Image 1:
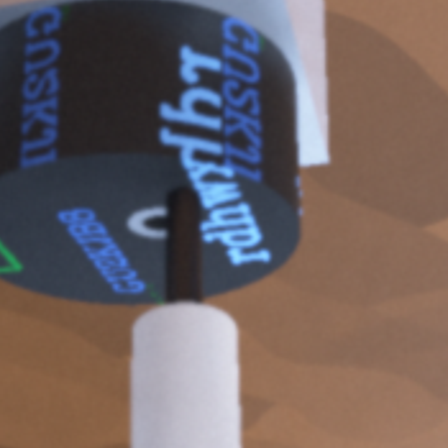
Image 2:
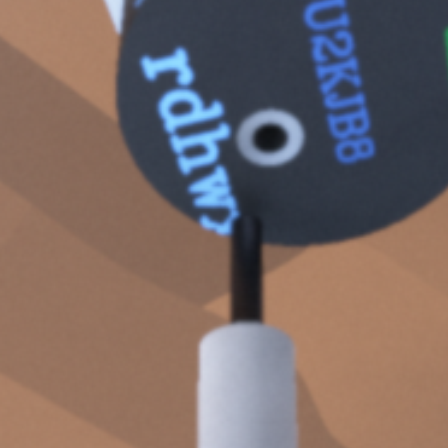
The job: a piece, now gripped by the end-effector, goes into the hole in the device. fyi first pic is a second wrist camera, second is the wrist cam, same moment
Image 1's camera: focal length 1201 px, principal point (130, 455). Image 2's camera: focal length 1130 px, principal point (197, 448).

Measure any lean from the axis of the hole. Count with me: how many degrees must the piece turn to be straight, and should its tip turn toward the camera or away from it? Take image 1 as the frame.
11 degrees, toward the camera.

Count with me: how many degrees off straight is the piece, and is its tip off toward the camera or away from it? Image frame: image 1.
11 degrees, away from the camera.

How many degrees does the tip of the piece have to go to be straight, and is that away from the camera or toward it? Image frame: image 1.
11°, toward the camera

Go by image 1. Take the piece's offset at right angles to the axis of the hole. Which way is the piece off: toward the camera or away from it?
Toward the camera, 10.7 mm.

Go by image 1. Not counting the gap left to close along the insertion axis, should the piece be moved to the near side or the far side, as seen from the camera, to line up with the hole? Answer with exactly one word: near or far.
far

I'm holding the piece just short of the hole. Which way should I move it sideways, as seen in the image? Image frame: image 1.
Left.

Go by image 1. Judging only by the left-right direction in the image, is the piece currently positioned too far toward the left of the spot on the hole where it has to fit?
No

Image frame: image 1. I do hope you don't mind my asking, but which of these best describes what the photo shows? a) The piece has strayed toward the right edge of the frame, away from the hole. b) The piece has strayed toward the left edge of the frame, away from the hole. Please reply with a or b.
a
